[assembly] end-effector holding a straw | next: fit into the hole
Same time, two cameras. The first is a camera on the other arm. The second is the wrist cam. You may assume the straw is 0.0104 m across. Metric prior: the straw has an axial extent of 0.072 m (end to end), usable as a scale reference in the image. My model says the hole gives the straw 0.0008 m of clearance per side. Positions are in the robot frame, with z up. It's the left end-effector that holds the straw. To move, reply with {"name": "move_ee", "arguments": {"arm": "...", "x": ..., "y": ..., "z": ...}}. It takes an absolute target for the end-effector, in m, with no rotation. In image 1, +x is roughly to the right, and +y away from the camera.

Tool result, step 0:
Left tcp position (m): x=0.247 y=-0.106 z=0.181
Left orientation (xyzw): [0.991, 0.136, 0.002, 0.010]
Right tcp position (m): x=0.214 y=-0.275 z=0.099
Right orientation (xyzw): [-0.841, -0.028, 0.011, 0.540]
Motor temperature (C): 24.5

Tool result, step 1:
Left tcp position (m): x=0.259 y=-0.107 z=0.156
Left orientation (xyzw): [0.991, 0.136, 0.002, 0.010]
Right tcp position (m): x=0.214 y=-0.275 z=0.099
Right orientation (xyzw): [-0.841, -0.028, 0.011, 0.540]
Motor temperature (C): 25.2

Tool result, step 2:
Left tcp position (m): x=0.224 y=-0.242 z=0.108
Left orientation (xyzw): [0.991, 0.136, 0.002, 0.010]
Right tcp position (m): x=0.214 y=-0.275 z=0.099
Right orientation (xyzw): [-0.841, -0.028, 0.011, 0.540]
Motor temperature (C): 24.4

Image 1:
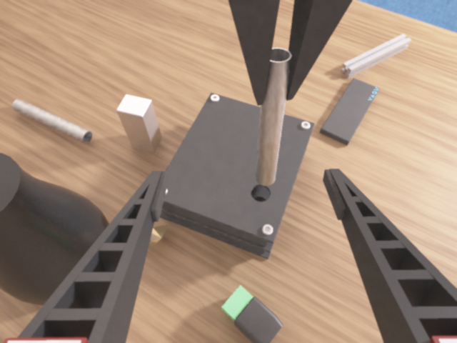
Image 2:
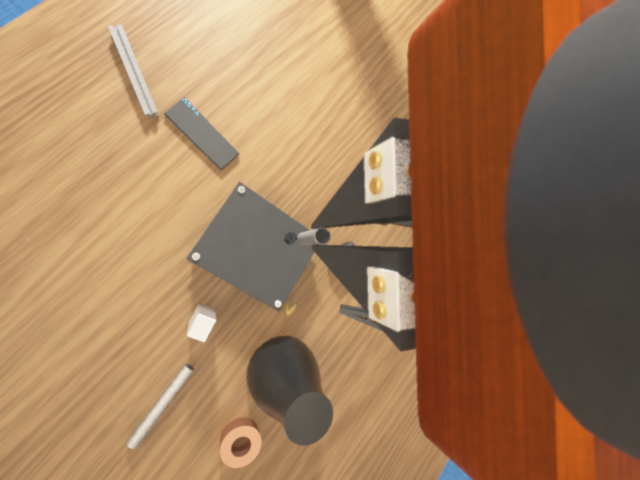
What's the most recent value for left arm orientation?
[0.991, 0.136, 0.002, 0.010]
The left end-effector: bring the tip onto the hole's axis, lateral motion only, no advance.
{"name": "move_ee", "arguments": {"arm": "left", "x": 0.223, "y": -0.238, "z": 0.108}}
